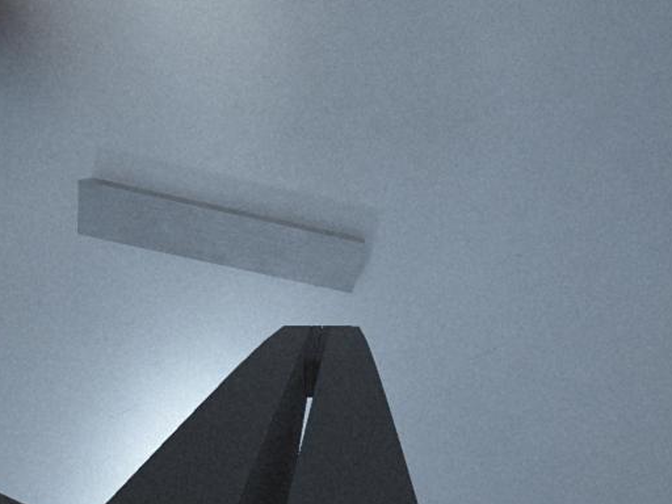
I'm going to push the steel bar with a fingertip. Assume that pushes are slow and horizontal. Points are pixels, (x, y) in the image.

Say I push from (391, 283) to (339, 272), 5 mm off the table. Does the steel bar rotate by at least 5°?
No.
